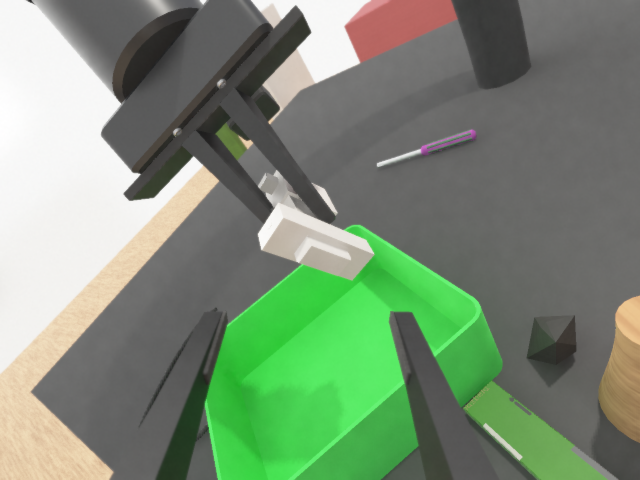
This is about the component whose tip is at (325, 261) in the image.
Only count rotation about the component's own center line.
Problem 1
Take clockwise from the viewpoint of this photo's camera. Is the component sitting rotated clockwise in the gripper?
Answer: no
